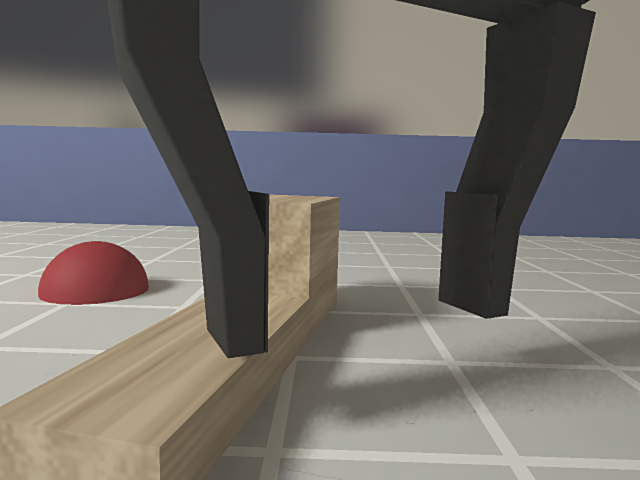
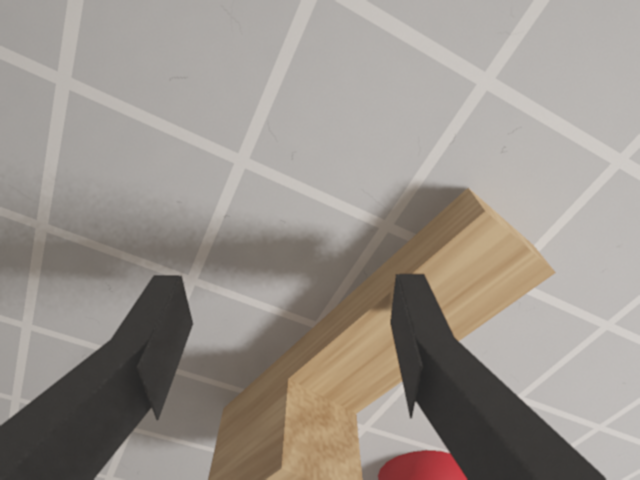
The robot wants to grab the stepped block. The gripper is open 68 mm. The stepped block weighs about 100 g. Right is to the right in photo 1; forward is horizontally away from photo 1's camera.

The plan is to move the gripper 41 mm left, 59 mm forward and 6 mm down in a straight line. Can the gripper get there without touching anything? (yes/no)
no
